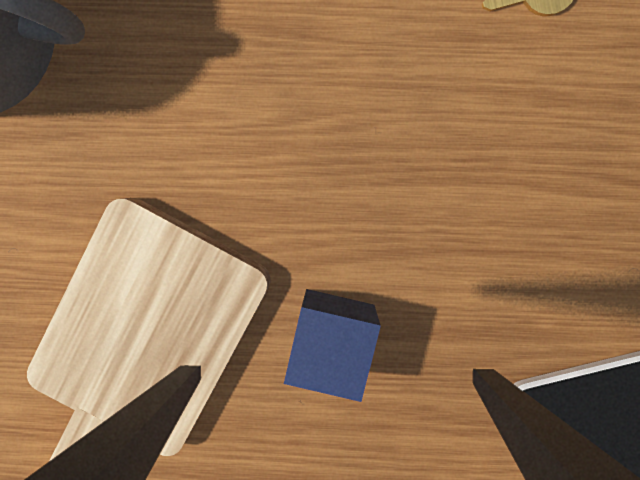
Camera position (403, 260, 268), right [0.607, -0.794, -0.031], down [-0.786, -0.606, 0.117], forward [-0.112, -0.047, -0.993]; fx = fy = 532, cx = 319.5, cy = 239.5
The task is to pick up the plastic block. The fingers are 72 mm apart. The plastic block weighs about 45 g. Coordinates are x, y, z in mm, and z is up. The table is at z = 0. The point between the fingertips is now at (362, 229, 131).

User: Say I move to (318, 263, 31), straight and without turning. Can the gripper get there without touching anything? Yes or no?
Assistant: No
